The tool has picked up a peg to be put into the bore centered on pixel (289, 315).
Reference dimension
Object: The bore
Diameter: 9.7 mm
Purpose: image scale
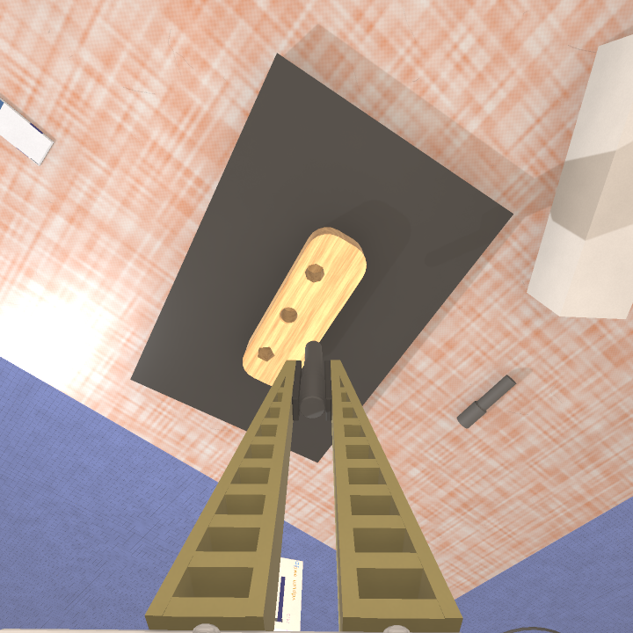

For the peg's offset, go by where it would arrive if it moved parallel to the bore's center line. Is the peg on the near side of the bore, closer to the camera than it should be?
No

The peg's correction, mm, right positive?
-15 mm

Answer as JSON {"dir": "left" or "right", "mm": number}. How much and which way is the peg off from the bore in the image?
{"dir": "right", "mm": 15}
